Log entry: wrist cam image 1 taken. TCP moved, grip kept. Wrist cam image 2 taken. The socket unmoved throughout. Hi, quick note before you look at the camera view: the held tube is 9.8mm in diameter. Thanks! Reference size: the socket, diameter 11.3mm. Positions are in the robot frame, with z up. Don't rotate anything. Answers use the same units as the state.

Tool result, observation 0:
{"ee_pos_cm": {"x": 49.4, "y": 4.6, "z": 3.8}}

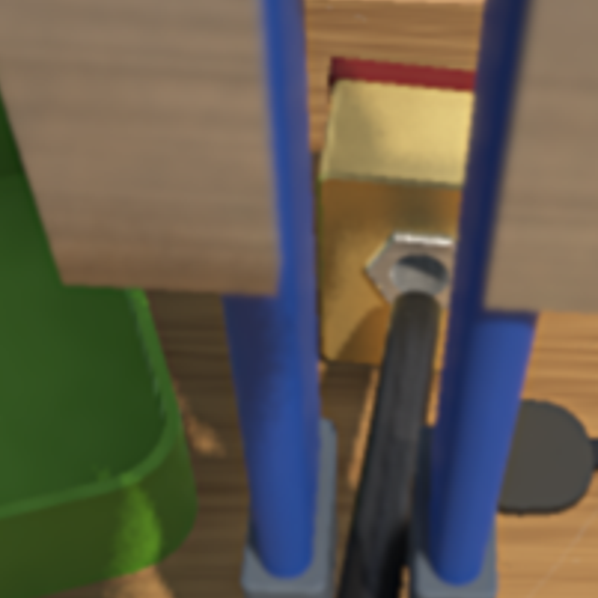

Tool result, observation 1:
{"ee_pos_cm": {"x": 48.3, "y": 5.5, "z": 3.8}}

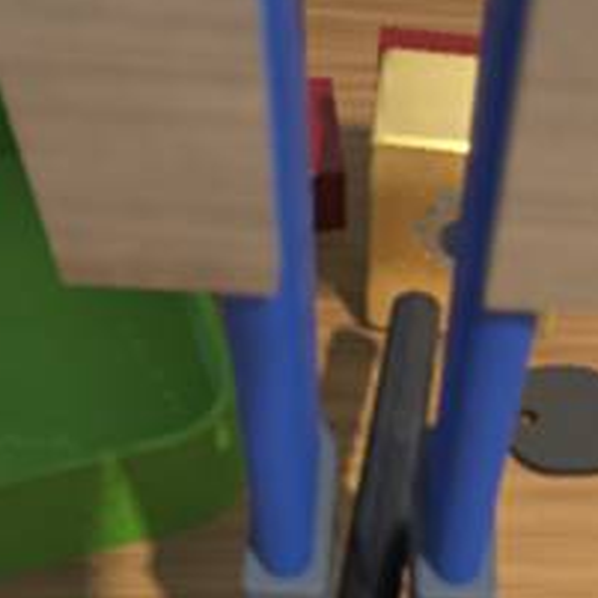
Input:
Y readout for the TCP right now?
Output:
5.5 cm
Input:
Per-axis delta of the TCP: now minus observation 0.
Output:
{"x": -1.1, "y": 0.9, "z": 0.0}
